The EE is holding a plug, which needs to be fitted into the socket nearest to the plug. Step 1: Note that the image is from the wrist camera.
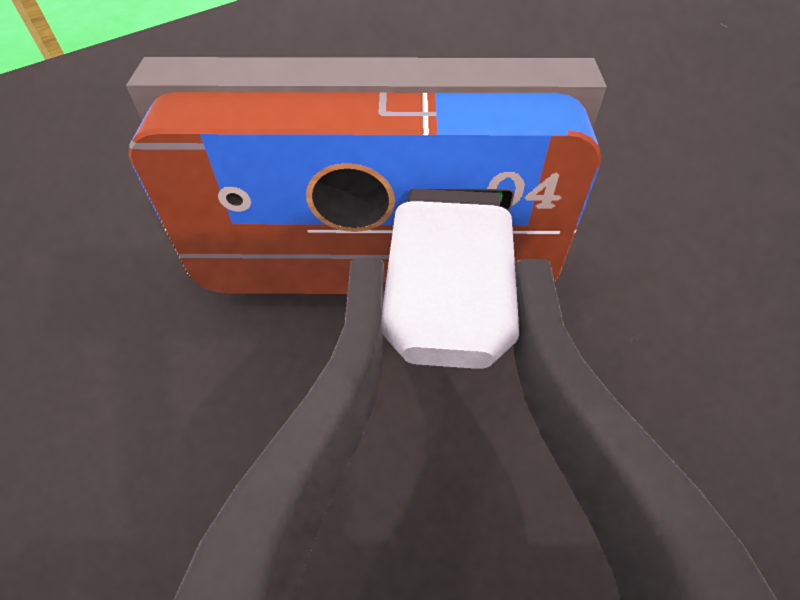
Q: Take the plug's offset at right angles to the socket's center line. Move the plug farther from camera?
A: Yes

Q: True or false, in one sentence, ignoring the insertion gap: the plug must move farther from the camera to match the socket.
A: True, it must move farther from the camera.

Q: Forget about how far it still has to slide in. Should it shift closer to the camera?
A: No

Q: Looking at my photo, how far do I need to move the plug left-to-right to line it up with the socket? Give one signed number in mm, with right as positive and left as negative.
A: +3.4 mm

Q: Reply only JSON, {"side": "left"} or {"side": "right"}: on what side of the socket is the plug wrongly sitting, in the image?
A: {"side": "left"}

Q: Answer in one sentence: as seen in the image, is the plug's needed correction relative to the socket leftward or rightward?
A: Its needed correction is rightward.

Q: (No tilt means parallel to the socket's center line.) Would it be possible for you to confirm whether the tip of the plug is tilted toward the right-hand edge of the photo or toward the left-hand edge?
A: It is tilted toward the right-hand edge.
